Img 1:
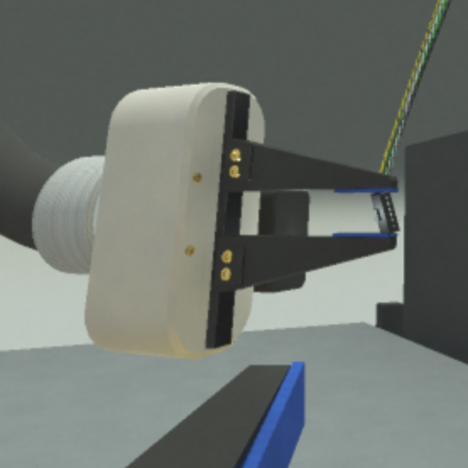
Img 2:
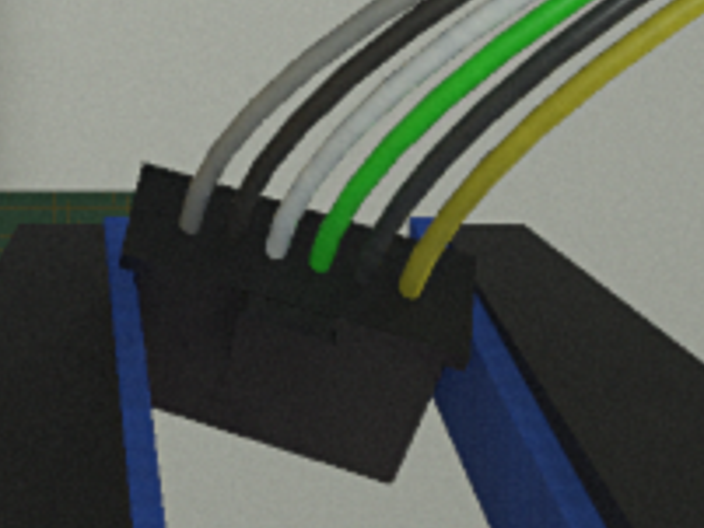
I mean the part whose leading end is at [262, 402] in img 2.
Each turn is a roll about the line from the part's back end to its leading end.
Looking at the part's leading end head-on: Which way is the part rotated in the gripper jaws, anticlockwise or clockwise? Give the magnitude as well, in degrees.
Anticlockwise, 16.5°
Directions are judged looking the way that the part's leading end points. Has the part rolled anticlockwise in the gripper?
No
